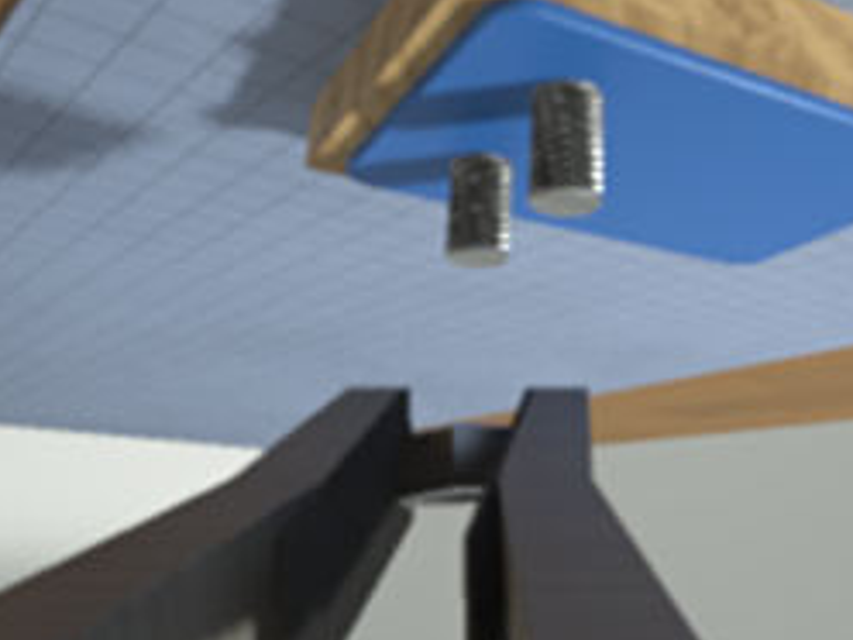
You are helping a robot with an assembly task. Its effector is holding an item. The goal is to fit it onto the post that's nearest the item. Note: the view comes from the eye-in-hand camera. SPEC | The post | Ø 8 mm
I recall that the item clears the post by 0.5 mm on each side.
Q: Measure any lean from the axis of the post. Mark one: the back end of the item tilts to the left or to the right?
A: right
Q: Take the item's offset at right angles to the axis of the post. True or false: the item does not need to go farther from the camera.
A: False
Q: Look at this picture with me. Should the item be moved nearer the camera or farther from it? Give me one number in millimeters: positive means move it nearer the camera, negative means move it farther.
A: -3 mm
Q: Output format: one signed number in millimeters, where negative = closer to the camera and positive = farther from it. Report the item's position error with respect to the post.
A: -3
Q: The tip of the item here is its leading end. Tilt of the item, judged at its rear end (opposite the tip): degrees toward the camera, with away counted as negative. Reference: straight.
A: 3.0°
